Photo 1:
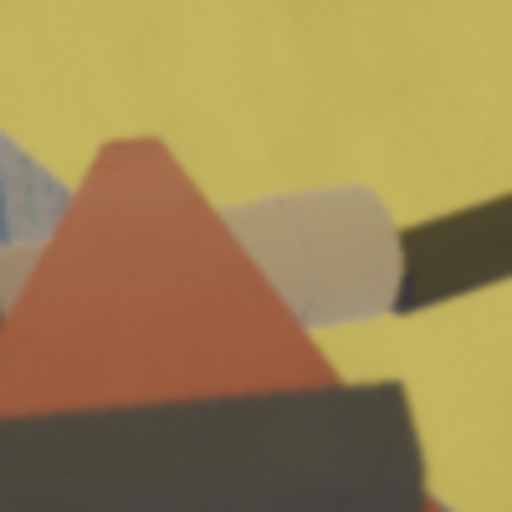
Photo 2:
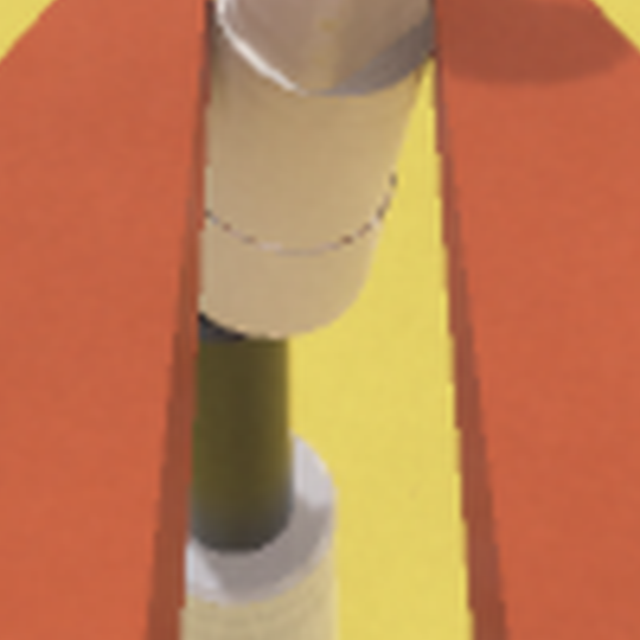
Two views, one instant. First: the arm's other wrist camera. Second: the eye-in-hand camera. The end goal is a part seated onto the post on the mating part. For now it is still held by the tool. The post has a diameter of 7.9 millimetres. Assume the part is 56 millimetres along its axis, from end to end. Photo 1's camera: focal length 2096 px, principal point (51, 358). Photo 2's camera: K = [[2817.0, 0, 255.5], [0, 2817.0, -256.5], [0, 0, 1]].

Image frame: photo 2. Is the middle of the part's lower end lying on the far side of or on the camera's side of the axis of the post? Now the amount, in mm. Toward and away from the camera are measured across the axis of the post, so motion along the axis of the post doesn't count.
1 mm to the far side
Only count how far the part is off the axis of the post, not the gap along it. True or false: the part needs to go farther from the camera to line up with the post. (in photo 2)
False
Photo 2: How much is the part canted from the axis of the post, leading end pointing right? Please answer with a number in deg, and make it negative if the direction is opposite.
-9
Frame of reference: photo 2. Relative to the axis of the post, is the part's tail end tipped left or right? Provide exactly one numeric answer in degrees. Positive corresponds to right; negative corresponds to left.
9
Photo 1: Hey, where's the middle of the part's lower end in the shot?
(364, 250)
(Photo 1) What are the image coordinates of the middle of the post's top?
(383, 278)
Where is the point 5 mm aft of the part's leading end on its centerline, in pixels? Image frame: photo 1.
(317, 258)
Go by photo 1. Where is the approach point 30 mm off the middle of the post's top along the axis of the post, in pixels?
(93, 379)
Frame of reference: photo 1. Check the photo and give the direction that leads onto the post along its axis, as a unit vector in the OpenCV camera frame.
[0.89, -0.30, 0.33]
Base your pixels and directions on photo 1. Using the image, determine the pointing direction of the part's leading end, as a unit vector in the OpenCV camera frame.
[0.90, -0.16, 0.40]
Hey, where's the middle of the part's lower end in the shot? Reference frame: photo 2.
(267, 248)
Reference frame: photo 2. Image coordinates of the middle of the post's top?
(222, 278)
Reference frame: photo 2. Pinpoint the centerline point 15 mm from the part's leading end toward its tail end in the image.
(303, 104)
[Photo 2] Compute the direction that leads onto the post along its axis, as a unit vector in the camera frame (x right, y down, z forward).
[0.02, 0.67, 0.75]
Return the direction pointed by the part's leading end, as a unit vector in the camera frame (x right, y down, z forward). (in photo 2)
[-0.13, 0.67, 0.73]
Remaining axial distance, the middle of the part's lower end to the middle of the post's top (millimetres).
1 mm
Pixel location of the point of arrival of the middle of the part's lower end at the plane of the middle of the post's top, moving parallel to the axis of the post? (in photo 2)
(267, 257)
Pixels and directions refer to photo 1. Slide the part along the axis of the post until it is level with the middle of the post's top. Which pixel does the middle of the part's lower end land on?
(374, 247)
